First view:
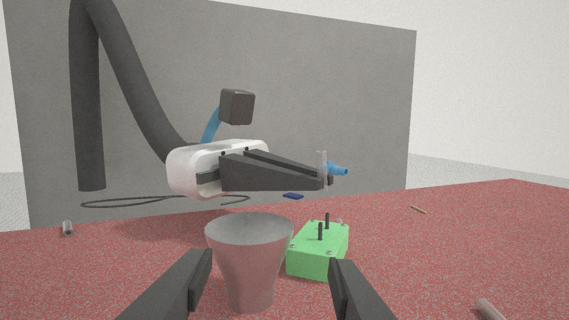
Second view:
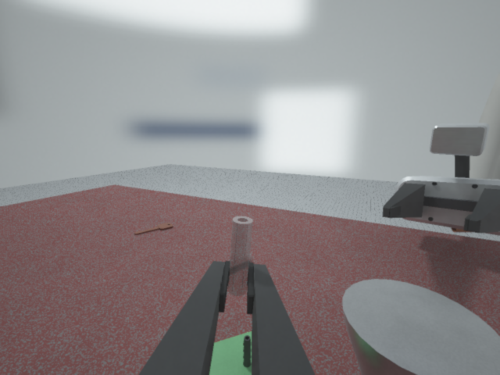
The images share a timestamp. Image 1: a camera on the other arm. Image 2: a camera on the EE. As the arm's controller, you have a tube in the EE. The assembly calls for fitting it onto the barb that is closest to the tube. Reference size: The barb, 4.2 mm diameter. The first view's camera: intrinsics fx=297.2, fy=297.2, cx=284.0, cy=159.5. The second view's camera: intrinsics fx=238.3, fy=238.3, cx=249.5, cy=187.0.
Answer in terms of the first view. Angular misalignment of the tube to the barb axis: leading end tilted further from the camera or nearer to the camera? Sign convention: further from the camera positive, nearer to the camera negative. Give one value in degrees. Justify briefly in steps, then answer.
If it were straight, the tube would be seen about 76° from end-on
It's seen about 73° from end-on
Its rear end leans 76 - 73 = 3° nearer to the camera, so its leading end points further from the camera
=> 3
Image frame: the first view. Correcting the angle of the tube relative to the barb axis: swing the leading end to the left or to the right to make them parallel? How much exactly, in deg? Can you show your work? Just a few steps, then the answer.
Leading end at (322, 190)
30 mm back along its center line: (321, 157)
If it were straight, that would be at (323, 156)
The difference has a component of 2.3 px to the left
At about 1.15 px/mm, that's 2.3 / 1.15 = 2.0 mm
Its rear end leans asin(2.0 / 30) = 4° that way, so its leading end points to the right
=> left, 4 degrees
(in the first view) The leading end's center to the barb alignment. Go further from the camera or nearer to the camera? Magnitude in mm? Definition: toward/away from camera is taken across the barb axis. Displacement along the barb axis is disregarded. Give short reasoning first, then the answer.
The first view: leading end at (322, 190), barb at (320, 222)
The second view: leading end at (237, 290), barb at (247, 337)
Let g be the gap along the axis, d the offset away from the first view's camera, and s the offset to the right in the first view
s ≈ 1.2 mm
In the first view it looks 28.3 mm out along the axis: 0.94 g + 0.35 d = 28.3
In the second view it looks -4.8 mm across the axis (right is positive): -0.83 d - 0.56 s = -4.8
Solving: g = 28.3 mm, d = 5.0 mm
=> nearer, 5.0 mm
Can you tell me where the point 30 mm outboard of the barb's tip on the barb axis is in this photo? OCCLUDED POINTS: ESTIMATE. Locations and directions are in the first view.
(321, 189)
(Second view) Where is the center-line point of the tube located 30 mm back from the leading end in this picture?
(241, 231)
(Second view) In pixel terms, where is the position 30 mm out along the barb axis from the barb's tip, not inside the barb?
(247, 284)
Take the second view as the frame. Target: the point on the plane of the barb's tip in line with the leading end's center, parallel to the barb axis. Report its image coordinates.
(237, 341)
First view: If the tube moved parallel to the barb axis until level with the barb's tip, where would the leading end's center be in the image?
(321, 220)
